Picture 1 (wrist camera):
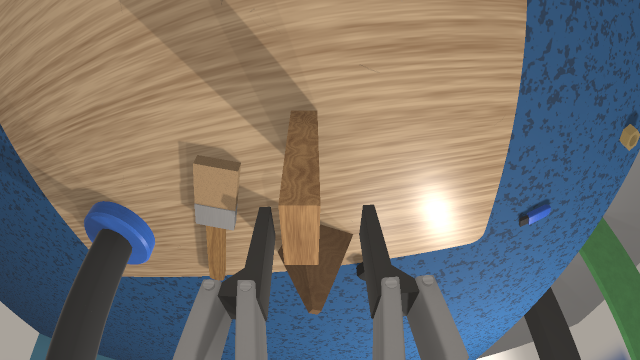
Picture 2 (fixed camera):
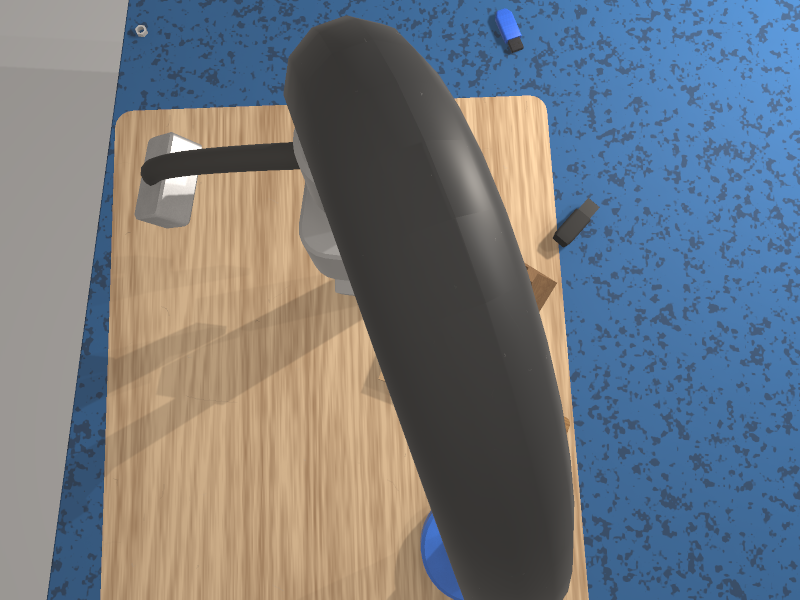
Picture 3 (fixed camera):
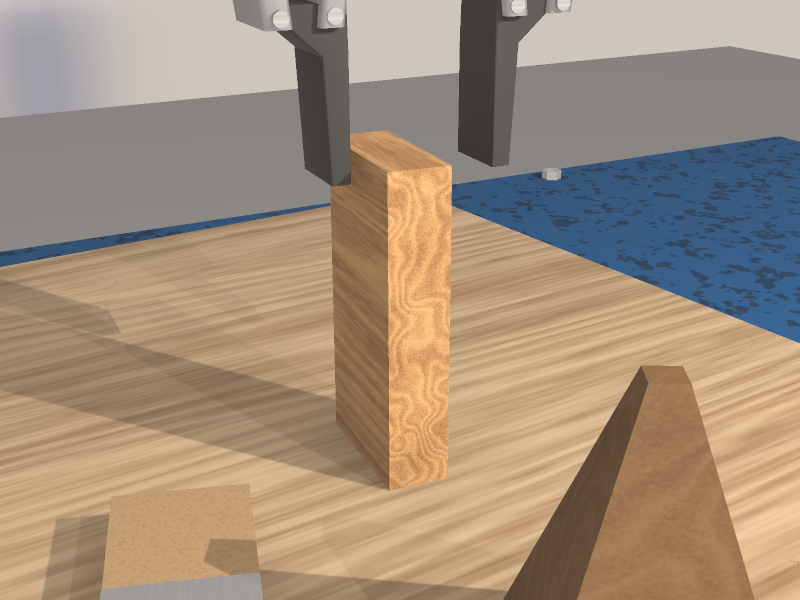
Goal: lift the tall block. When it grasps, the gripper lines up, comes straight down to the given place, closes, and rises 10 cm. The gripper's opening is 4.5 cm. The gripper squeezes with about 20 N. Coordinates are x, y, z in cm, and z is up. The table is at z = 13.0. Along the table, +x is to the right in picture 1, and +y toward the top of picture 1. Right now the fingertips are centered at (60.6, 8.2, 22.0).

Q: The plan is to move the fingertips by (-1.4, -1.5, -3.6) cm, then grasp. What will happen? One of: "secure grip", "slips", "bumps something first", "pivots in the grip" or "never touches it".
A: secure grip

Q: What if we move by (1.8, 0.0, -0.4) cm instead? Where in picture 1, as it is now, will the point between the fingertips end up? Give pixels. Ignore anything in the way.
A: (350, 215)

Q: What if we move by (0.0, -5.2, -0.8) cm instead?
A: (317, 266)
